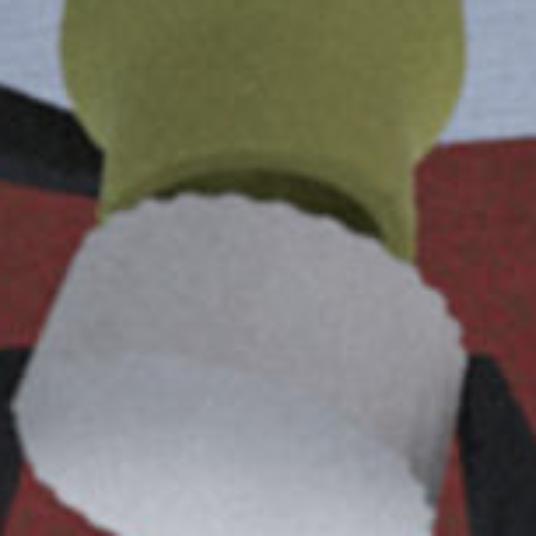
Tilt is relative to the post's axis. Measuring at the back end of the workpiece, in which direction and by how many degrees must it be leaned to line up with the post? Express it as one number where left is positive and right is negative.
-13°

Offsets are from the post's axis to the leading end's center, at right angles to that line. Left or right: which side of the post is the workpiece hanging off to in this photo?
right

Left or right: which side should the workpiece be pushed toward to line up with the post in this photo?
left

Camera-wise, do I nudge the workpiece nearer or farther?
farther

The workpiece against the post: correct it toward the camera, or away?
away
